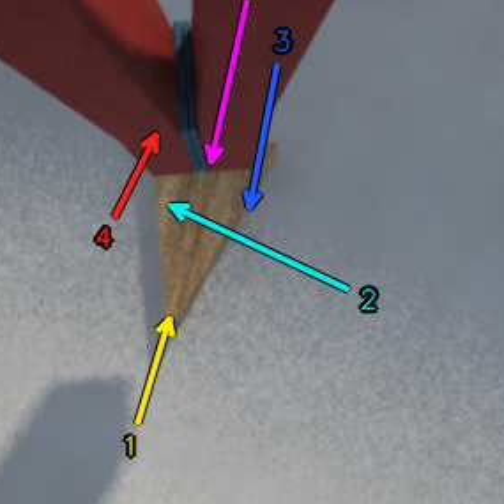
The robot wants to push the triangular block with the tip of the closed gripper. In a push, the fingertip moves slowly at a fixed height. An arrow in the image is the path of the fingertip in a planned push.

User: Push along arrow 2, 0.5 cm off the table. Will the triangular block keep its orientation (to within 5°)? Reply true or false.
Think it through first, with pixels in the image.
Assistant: The push goes from (347, 288) to (171, 206).
In the image, it goes mostly left.
The center of mass is at (200, 202).
The push's line passes below the center of mass.
Pushing left, below the center of mass, turns it clockwise.
Answer: false
